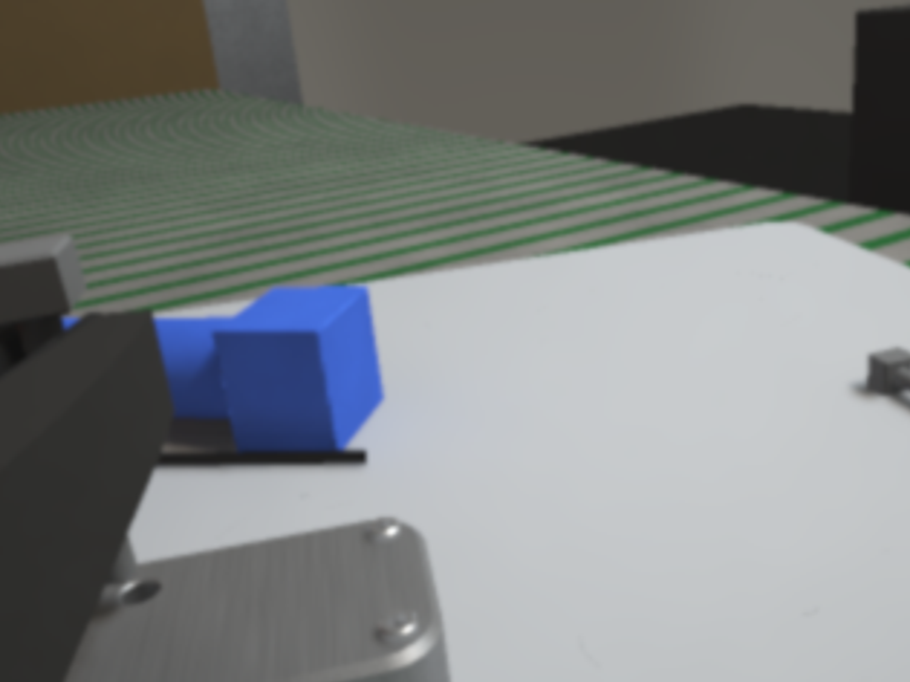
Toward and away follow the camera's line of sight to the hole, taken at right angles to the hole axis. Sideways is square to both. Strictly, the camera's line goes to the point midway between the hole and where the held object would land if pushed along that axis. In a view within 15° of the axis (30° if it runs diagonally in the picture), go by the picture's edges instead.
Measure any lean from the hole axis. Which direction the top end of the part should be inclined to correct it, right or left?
It should be inclined to the right.
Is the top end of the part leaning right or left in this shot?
Left.
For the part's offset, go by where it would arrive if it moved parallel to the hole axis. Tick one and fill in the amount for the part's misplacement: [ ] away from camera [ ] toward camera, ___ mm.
Toward camera, 3 mm
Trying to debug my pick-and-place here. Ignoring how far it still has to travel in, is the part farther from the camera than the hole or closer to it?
Closer
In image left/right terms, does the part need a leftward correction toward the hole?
No
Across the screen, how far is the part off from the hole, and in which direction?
2 mm to the left
